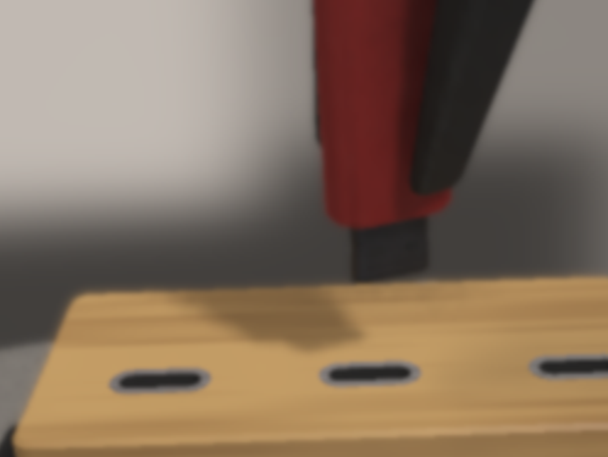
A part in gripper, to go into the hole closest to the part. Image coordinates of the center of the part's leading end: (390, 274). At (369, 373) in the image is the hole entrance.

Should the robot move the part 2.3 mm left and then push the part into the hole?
Not yet. Twist the part 21° clockwise, as seen from its rear end. Then make that move, and push it straight in.
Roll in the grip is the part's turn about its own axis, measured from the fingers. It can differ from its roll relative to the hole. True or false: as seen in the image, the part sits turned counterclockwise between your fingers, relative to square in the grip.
False
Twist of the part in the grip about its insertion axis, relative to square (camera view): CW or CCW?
CW
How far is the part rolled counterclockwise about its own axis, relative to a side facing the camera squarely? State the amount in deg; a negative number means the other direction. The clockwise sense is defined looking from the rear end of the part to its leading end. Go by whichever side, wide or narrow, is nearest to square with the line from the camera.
+23
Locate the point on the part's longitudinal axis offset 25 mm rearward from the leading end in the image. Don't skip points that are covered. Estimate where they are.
(383, 25)
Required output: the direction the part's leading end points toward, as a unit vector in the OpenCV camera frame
[0.05, 0.89, 0.45]
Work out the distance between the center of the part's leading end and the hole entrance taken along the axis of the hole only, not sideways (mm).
11.6 mm
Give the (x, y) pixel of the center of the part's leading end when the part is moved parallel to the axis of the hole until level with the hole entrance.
(392, 373)
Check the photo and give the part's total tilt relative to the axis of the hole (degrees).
1°
